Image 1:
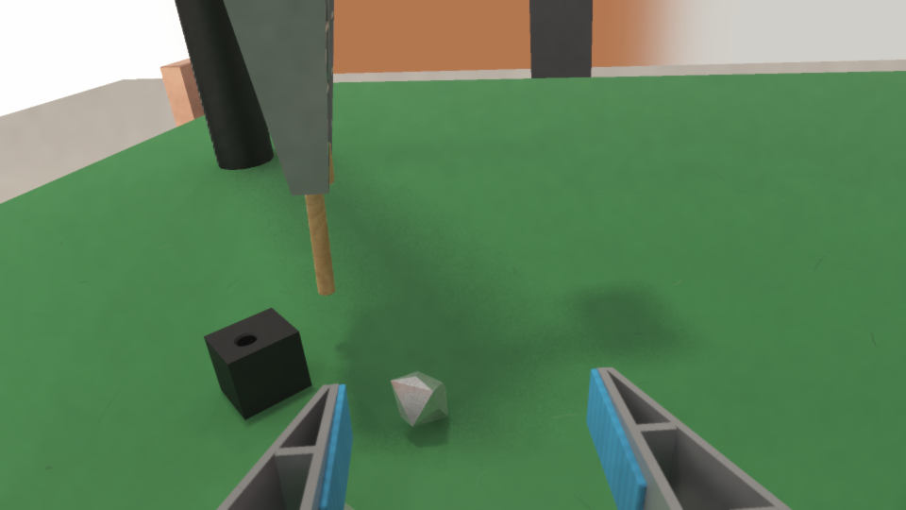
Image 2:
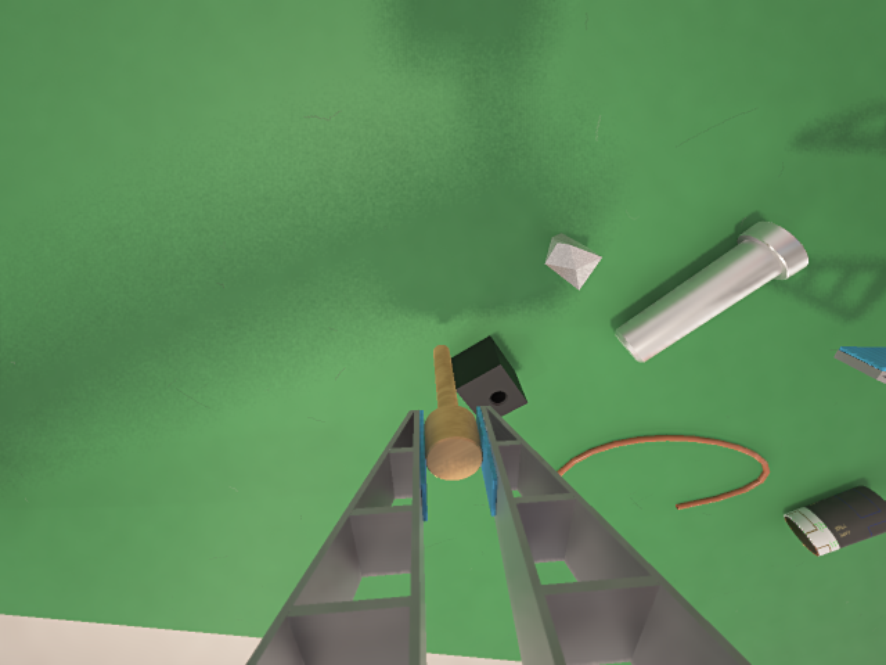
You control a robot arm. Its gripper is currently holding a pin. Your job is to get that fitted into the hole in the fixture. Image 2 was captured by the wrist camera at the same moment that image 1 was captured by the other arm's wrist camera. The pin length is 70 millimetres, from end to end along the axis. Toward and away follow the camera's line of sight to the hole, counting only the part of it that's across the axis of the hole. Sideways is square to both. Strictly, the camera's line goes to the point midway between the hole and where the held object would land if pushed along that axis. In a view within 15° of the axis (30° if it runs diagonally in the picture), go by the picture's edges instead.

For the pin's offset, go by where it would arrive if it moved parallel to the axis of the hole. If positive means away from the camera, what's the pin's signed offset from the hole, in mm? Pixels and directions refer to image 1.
+22 mm
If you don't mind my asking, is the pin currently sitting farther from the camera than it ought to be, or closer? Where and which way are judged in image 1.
farther
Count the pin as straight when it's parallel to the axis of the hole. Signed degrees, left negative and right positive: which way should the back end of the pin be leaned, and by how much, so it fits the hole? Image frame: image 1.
-4°
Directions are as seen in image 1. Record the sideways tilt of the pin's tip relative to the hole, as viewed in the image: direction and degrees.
Left, 4°
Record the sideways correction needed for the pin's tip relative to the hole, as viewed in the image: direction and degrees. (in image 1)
Right, 4°
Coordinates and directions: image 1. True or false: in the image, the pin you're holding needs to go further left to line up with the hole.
True
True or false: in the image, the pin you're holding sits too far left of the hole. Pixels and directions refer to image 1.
False
